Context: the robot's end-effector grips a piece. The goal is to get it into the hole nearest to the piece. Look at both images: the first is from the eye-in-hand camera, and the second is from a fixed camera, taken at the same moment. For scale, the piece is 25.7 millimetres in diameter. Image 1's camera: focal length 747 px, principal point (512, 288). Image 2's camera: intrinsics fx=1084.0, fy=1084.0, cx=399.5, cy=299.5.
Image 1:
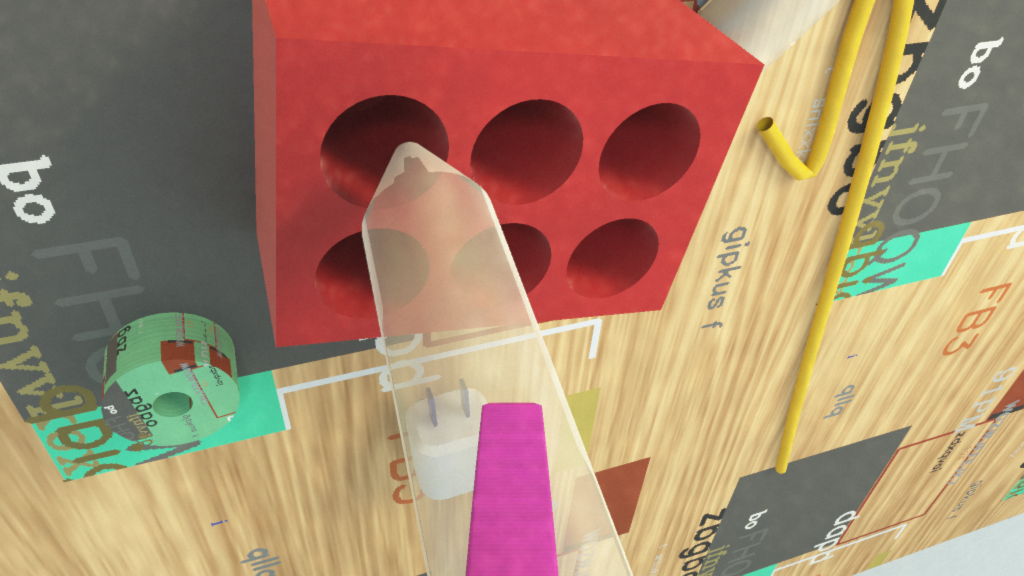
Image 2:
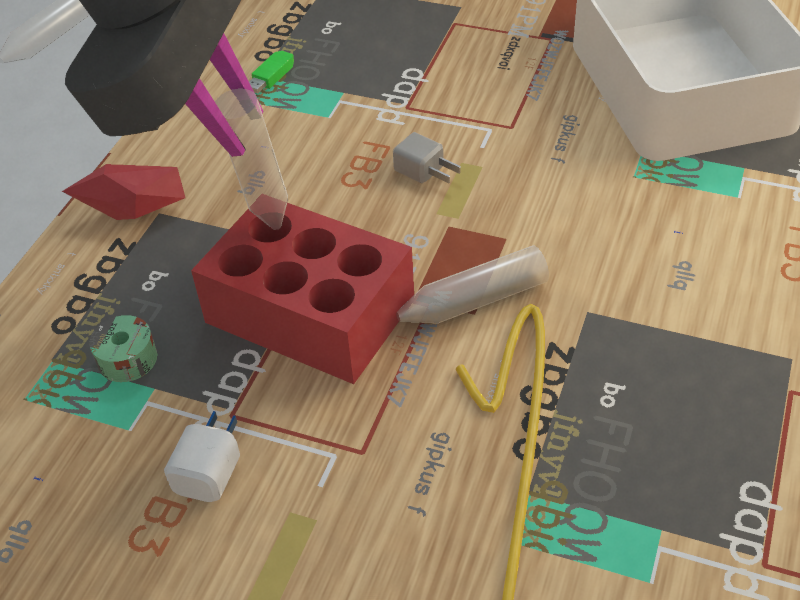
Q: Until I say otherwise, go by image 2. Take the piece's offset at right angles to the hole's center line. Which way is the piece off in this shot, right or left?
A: It's off to the right.
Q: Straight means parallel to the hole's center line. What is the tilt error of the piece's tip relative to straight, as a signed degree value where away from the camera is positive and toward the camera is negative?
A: +2°
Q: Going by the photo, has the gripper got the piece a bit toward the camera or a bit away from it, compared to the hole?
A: A bit toward the camera, 2.0 mm.
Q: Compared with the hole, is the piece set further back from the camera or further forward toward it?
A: Further forward
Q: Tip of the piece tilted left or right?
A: Right
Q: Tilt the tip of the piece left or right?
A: Left
